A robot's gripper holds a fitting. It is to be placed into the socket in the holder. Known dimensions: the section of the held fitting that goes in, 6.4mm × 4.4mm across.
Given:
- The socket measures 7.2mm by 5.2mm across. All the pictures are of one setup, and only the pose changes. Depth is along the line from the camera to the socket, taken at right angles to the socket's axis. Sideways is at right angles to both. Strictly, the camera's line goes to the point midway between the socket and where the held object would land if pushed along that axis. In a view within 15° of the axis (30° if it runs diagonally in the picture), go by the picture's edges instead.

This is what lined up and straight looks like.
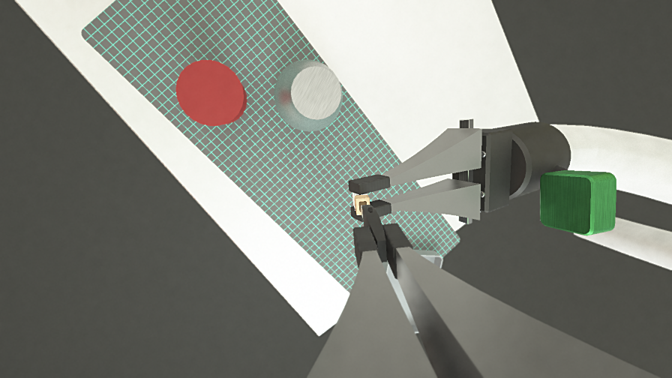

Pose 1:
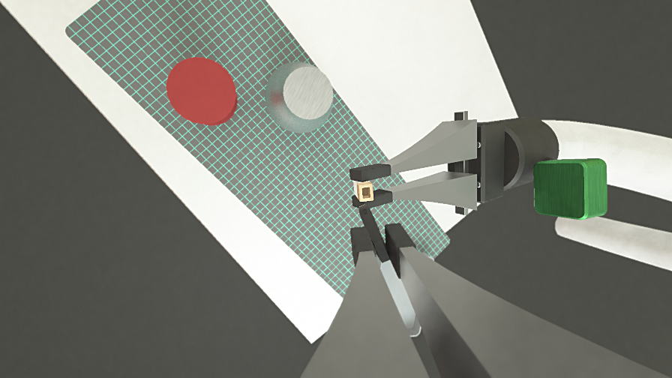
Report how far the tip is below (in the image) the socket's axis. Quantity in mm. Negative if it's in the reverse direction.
9.3
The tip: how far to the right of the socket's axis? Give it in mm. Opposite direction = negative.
-2.4

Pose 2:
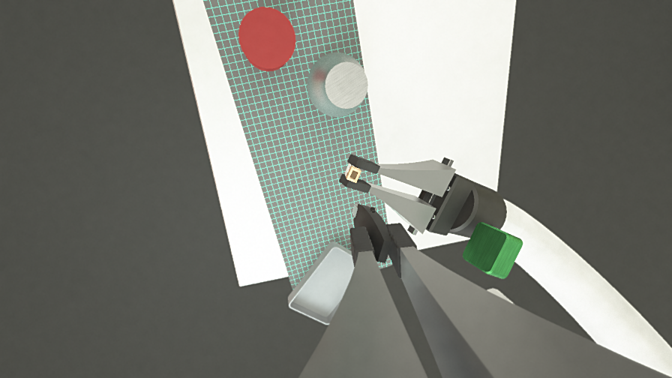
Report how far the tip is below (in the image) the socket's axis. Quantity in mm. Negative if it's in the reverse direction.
7.8
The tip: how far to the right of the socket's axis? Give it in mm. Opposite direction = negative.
-5.0

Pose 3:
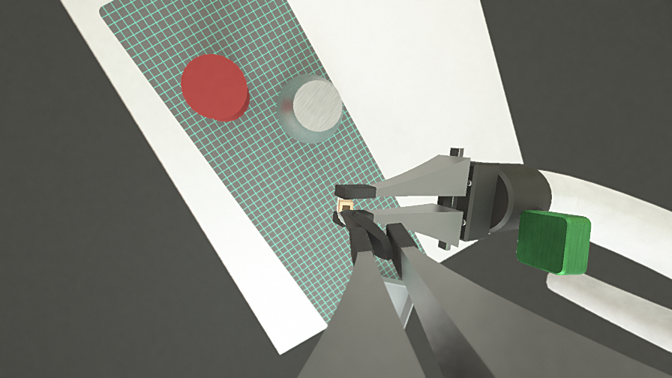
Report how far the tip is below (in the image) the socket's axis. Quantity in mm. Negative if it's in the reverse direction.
1.3
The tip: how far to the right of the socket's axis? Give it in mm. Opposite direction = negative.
-3.2

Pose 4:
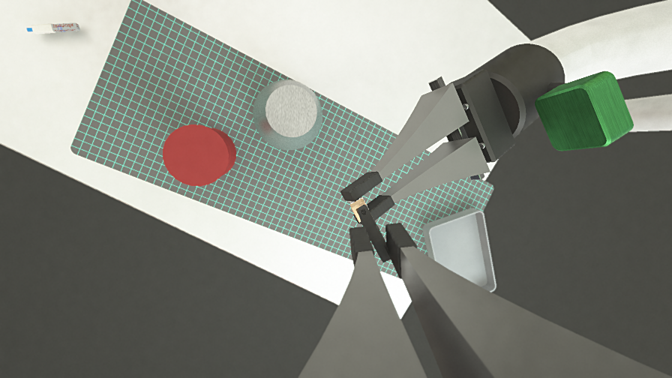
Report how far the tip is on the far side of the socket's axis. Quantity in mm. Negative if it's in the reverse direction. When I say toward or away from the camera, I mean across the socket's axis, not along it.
-1.3
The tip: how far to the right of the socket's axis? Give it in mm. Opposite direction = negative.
2.1

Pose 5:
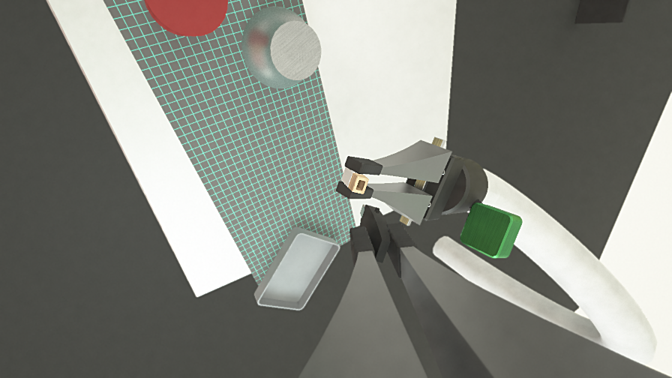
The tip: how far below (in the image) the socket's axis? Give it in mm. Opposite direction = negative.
9.4
